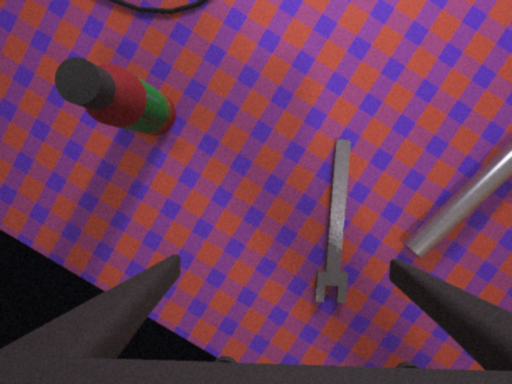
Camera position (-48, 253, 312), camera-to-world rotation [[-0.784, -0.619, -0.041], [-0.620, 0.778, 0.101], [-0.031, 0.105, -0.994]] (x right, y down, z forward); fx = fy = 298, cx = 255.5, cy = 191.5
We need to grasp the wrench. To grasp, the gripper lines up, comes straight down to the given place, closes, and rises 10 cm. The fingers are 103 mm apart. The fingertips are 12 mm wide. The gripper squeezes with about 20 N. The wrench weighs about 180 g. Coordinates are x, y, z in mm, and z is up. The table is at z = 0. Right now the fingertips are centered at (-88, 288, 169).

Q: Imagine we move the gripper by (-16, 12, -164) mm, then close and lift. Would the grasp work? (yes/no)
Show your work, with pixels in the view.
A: Open fingertips: (230, 228) and (328, 230)
Their height above the table: 5 mm
Way in: a finger hits the wrench at (329, 234).
Answer: no
